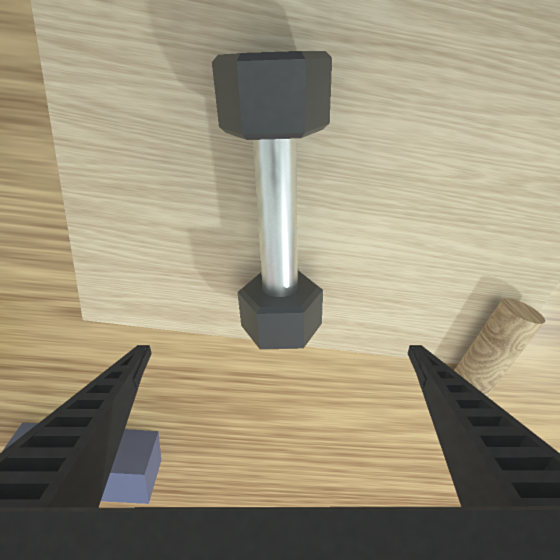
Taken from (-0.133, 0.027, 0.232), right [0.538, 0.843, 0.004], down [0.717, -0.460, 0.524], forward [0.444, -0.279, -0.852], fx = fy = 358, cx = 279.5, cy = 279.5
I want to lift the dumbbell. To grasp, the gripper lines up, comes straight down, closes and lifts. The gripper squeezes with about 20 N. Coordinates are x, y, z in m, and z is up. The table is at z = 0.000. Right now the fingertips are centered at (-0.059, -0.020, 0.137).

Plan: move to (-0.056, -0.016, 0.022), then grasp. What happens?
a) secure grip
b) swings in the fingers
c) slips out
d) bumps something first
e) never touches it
a
